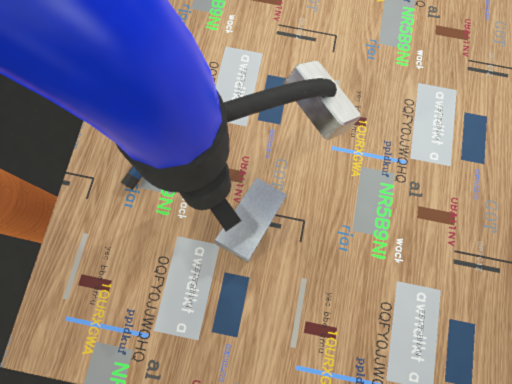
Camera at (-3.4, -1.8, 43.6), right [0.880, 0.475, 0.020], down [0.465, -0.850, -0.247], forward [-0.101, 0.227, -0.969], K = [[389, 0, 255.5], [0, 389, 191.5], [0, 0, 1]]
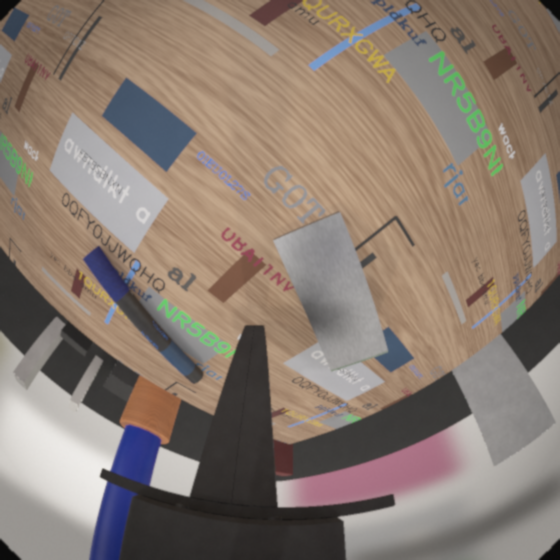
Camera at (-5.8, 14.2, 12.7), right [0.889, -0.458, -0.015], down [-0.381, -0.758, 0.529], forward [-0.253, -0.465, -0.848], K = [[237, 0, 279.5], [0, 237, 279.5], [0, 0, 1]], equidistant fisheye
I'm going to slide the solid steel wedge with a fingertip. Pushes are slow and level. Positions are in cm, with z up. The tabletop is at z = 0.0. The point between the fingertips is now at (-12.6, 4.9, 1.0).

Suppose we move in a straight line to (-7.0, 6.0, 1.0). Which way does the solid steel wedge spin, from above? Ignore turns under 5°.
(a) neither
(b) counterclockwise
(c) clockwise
c

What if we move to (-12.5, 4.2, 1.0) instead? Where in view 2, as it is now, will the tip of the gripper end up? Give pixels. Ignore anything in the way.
(262, 335)

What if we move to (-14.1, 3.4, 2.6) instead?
(246, 366)
